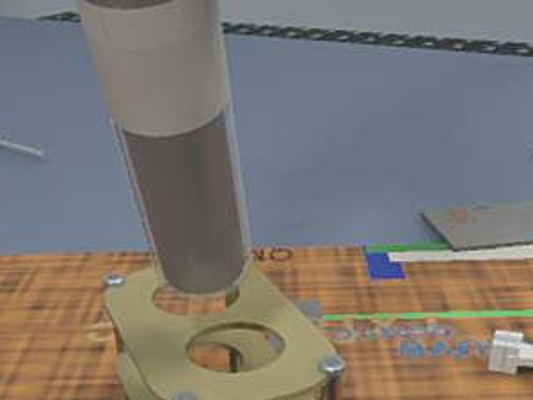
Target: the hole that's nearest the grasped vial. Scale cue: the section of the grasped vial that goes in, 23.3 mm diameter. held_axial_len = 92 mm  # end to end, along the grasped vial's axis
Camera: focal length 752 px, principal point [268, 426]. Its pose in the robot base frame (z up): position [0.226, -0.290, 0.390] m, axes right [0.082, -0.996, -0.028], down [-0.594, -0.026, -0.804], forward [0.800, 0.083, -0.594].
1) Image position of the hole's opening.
[235, 346]
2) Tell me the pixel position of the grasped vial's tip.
[204, 268]
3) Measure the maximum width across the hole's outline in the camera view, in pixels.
100
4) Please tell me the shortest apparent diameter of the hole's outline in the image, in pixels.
50
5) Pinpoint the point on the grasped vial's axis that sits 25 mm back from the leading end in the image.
[186, 184]
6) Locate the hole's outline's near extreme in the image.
[237, 372]
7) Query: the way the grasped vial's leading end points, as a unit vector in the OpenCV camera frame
[0.08, 0.53, 0.84]
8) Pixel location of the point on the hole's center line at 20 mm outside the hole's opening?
[230, 273]
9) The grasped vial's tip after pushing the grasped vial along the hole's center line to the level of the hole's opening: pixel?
[211, 345]
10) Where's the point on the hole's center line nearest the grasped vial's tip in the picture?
[230, 269]
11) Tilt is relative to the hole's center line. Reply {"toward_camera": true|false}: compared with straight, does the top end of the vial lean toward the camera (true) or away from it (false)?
{"toward_camera": true}
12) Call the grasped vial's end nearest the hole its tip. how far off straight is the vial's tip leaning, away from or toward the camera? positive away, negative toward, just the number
+21°
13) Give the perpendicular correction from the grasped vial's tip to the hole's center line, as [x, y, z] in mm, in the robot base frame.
[-0.4, -6.2, 0.0]
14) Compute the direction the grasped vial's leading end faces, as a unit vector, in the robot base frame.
[0.37, -0.02, -0.93]
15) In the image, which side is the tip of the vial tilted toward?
Right
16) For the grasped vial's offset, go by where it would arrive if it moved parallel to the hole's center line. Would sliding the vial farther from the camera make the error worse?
Yes
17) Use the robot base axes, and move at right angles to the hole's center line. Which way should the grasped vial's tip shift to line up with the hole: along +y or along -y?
-y
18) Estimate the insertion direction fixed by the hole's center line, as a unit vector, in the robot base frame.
[0.00, 0.00, -1.00]
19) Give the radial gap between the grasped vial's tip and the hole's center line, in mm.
6.2
